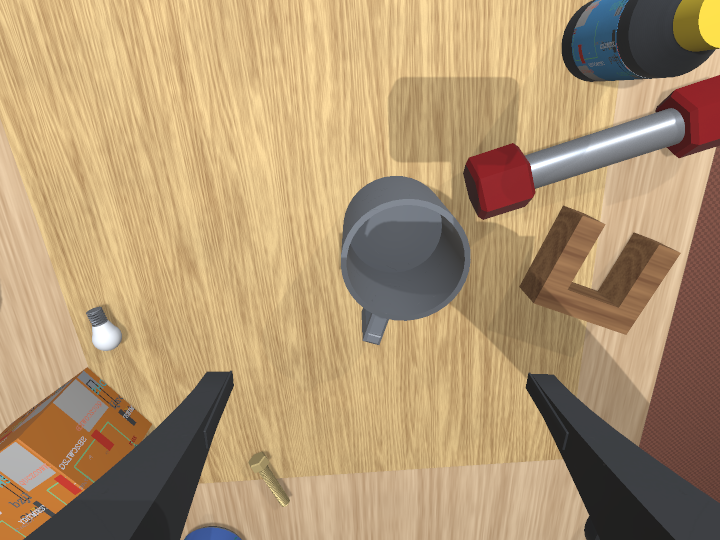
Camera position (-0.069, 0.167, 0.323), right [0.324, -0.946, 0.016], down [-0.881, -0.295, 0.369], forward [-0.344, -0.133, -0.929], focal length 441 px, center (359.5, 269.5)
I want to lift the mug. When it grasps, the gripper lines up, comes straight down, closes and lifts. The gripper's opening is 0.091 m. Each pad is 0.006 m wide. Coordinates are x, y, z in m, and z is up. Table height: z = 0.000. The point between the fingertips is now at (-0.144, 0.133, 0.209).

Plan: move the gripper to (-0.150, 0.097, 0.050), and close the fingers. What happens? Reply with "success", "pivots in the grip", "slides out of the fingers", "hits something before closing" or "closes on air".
hits something before closing
